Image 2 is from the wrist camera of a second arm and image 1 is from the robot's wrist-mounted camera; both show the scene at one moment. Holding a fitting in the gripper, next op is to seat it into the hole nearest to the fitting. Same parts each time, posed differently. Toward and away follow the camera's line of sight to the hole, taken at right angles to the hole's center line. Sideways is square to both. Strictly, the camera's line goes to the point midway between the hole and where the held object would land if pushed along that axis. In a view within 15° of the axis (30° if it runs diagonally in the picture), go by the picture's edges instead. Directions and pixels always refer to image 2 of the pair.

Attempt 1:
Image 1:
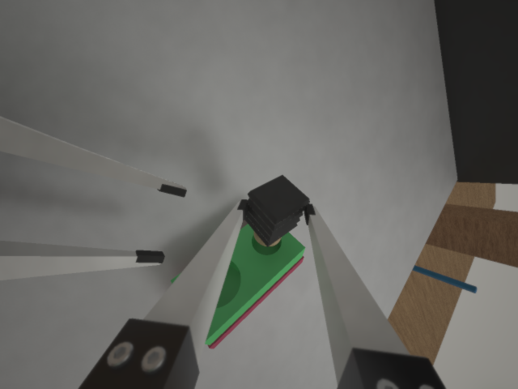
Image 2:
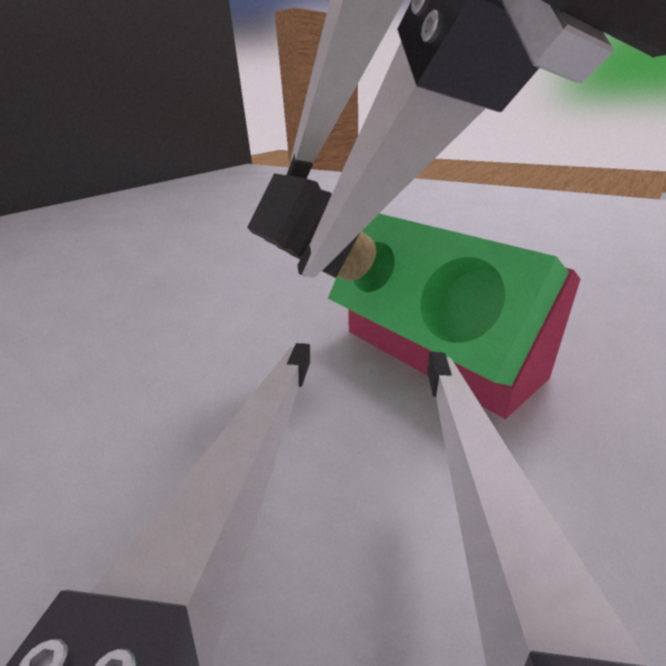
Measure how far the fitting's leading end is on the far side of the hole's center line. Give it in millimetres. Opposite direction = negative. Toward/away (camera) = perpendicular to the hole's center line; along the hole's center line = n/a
1
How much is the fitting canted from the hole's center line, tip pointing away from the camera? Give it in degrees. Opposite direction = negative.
-8

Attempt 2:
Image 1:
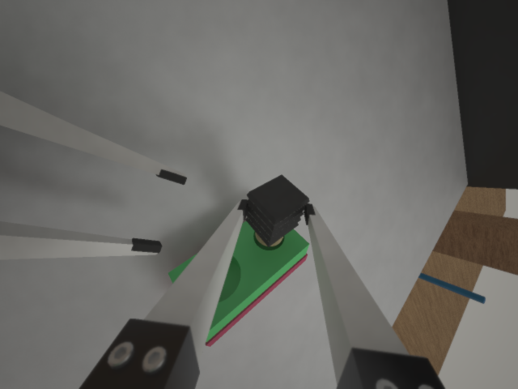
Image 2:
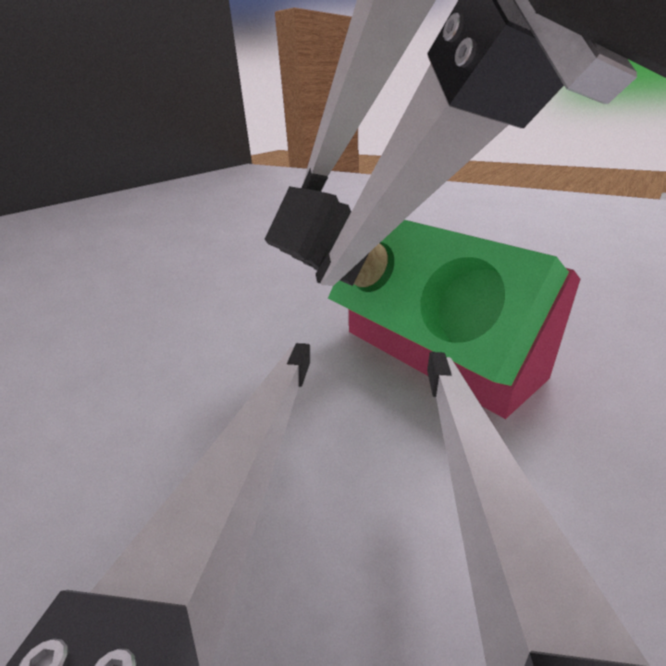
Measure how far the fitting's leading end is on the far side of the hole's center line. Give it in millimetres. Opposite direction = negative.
0
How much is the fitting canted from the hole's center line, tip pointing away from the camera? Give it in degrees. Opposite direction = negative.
-5

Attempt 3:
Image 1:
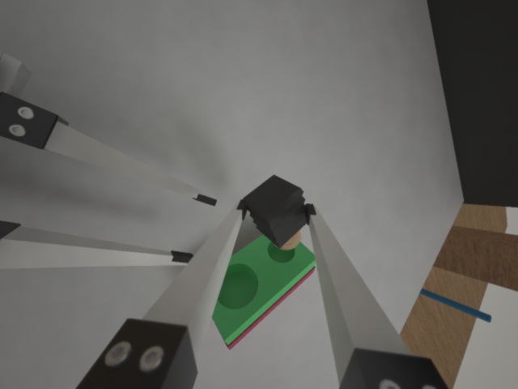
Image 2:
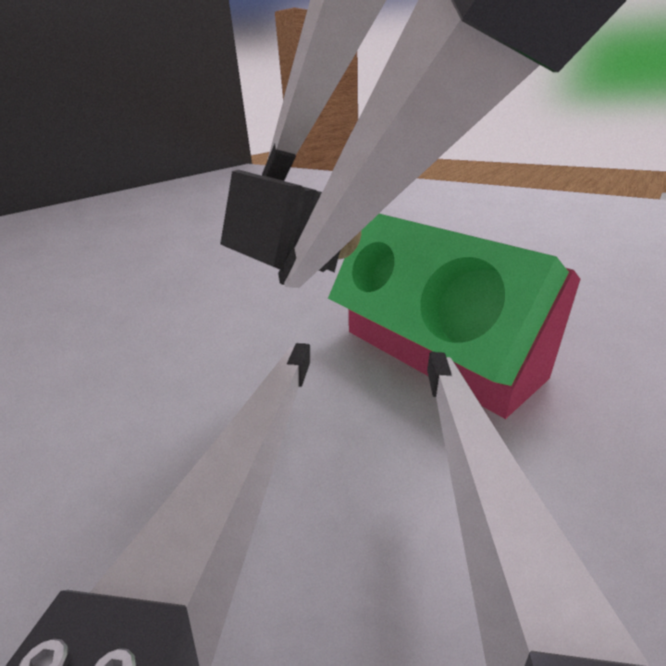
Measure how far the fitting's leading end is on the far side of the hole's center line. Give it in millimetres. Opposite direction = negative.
-2
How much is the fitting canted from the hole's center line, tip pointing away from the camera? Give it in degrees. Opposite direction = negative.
12
